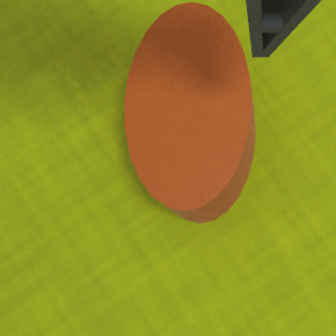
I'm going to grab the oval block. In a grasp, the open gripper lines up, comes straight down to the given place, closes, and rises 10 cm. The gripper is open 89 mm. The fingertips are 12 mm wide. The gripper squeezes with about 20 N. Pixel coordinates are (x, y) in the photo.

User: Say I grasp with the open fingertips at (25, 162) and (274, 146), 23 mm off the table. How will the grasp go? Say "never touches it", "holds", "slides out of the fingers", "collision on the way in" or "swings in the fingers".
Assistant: holds
